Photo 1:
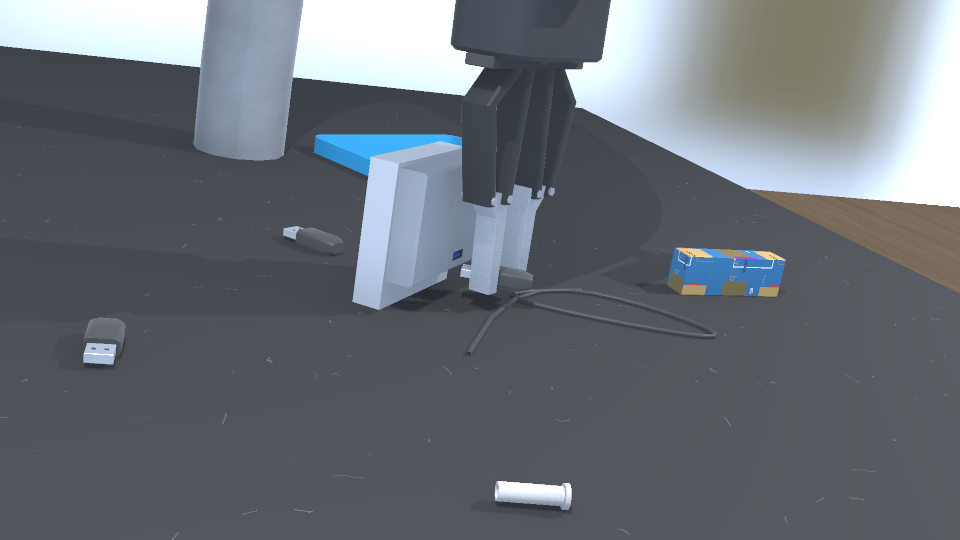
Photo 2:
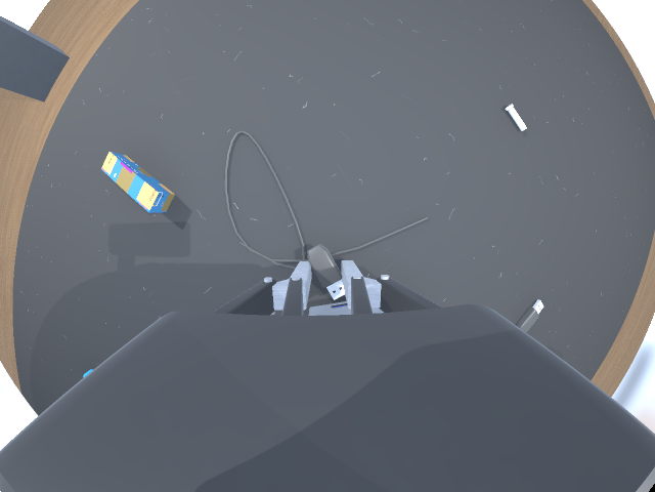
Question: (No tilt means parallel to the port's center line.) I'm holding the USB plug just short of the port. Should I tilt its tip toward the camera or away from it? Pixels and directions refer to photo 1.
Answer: Away from the camera.
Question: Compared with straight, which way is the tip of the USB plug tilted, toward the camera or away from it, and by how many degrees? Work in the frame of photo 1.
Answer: Toward the camera, 19°
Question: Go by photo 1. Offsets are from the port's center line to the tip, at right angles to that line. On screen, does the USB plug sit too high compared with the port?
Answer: No
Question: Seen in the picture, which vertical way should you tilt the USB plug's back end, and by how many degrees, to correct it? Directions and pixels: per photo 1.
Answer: Down, 6°
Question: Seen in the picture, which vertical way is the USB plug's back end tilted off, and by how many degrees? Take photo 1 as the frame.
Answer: Up, 6°
